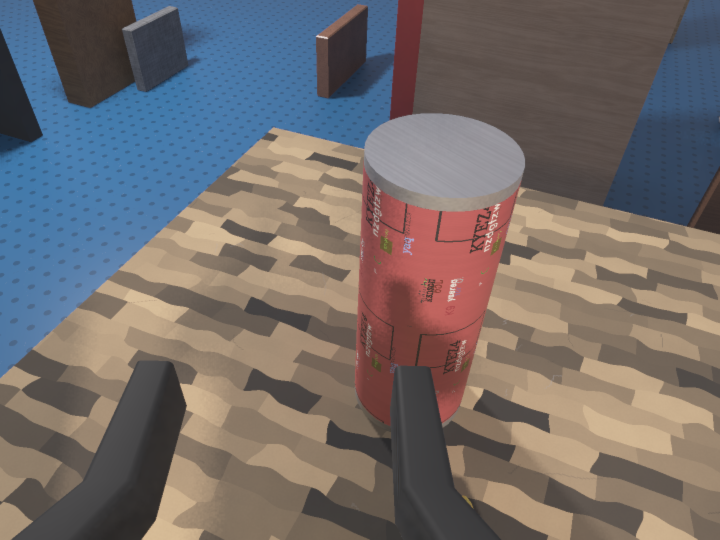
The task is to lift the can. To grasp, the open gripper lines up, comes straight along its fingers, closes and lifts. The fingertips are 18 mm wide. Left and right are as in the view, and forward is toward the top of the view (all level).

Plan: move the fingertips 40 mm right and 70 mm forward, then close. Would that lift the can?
No.

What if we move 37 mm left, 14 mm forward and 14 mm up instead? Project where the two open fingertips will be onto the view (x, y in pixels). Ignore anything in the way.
[15, 294] and [229, 298]
